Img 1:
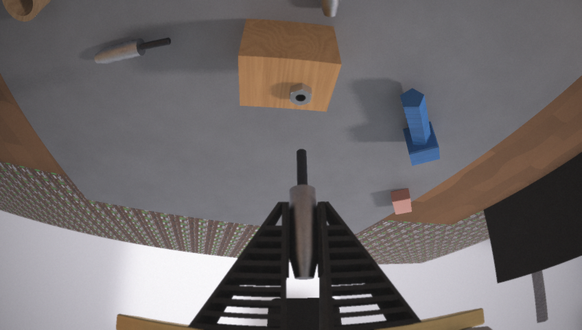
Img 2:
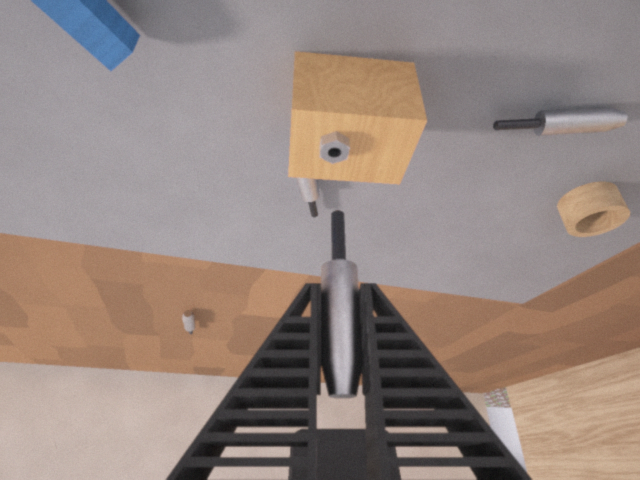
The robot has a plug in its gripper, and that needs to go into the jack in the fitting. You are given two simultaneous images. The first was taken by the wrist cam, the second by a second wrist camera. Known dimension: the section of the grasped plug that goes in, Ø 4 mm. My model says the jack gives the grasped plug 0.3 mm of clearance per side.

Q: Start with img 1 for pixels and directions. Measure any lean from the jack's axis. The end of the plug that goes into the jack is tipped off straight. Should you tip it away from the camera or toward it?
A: toward
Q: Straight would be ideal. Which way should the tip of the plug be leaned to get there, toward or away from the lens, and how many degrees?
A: Toward the lens, 1.8°
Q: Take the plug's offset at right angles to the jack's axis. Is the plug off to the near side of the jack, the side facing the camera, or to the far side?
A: far
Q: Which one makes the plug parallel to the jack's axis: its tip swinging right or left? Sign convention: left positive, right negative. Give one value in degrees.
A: -0.4
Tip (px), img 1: (301, 150)
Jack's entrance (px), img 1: (300, 97)
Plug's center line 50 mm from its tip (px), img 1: (304, 277)
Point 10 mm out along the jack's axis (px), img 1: (301, 114)
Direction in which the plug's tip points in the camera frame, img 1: [0.00, -0.86, 0.51]
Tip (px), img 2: (337, 212)
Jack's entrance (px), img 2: (334, 152)
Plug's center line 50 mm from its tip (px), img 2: (342, 395)
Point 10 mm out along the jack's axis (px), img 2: (335, 175)
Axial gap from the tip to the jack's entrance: 2.68 cm
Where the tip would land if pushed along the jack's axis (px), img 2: (335, 146)
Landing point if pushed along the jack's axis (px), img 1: (300, 101)
